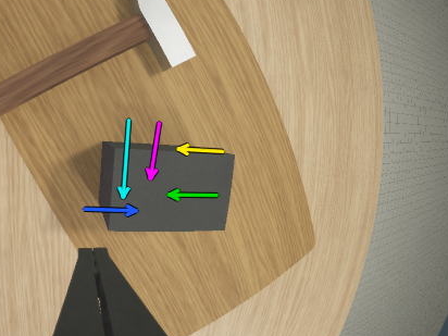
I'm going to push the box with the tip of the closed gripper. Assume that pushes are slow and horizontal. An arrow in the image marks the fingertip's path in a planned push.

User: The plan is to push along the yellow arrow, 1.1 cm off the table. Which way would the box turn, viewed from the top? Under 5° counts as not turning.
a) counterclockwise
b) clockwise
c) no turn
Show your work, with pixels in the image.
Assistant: The push goes from (222, 151) to (178, 149).
In the image, it goes mostly left.
The center of mass is at (159, 182). Projected to the push's height, it's at (150, 175).
The push's line passes above the center of mass.
Pushing left, above the center of mass, turns it counterclockwise.
Answer: a
